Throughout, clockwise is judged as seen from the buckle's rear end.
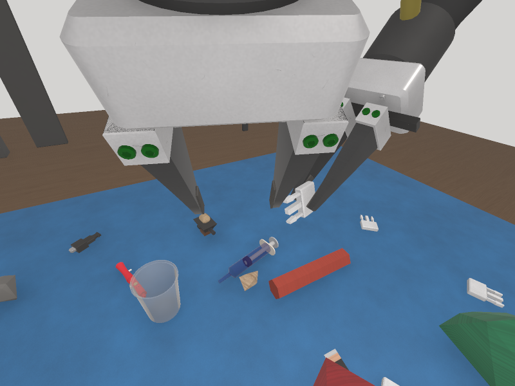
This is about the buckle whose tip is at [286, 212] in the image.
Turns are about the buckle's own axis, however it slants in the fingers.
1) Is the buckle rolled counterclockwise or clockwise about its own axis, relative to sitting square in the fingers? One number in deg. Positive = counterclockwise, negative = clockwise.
-18
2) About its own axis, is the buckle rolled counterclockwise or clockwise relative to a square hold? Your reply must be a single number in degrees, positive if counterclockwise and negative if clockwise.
-18
